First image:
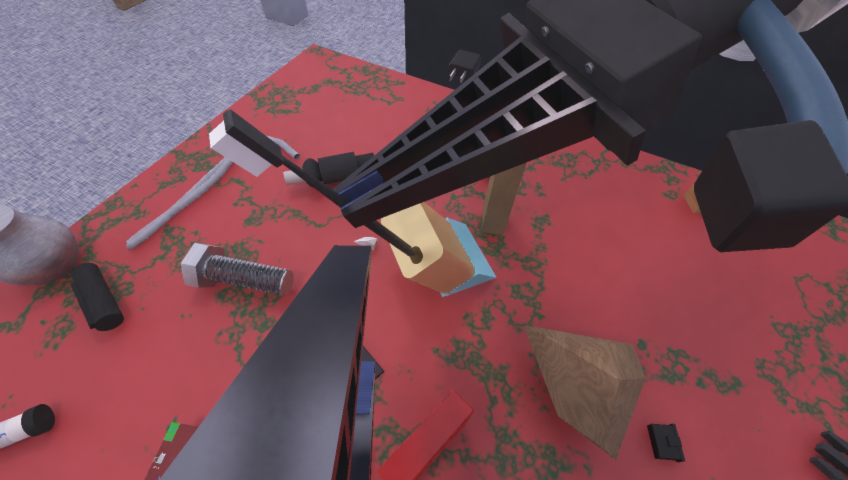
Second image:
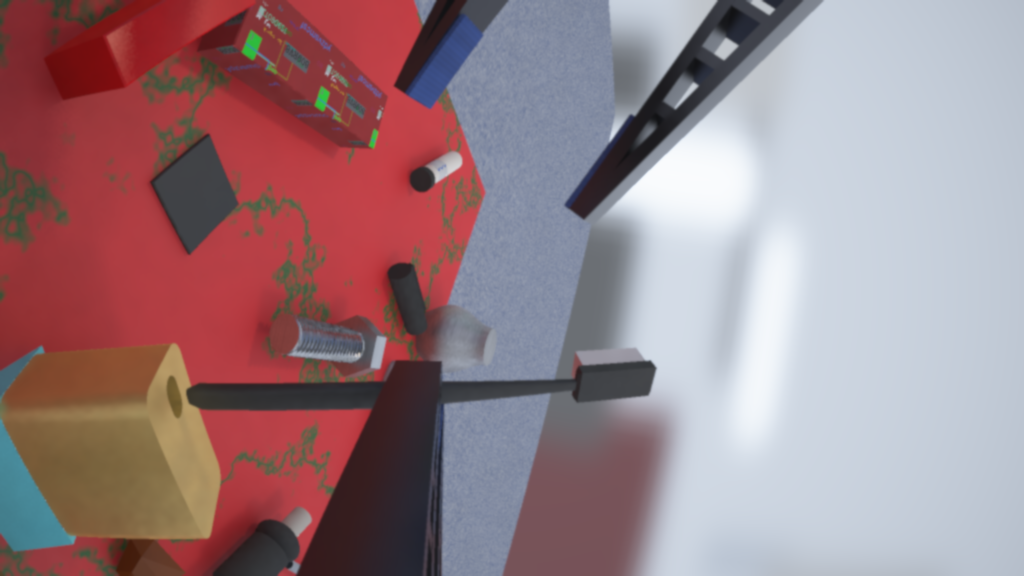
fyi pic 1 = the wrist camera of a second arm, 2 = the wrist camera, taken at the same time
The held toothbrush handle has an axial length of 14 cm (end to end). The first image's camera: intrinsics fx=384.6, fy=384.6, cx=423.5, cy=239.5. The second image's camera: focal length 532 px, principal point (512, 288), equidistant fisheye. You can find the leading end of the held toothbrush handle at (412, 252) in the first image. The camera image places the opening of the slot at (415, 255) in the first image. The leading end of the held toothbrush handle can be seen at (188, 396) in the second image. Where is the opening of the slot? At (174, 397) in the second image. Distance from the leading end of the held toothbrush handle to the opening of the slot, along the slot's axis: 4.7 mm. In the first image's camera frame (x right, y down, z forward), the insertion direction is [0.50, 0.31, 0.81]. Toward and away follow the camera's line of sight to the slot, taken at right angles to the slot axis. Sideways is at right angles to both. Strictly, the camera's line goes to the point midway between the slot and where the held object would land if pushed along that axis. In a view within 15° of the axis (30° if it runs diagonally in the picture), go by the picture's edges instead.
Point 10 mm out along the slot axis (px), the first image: (407, 250)
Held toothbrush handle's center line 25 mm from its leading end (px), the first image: (392, 238)
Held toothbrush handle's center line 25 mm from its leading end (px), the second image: (268, 396)
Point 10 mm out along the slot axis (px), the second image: (205, 395)
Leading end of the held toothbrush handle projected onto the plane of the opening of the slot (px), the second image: (174, 397)
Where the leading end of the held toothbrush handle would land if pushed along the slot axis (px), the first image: (415, 254)
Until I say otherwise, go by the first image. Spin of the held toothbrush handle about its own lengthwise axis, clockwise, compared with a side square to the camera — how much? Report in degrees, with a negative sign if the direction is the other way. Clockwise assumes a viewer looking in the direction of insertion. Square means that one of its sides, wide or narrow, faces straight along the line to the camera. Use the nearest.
+24
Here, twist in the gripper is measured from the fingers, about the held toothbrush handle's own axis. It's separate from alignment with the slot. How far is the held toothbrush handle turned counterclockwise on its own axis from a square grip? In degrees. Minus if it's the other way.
0
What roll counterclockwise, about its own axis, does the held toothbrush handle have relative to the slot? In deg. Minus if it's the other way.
+2
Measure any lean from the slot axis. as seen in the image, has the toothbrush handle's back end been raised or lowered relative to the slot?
it's been raised.
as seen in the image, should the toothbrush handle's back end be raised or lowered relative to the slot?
it should be lowered.
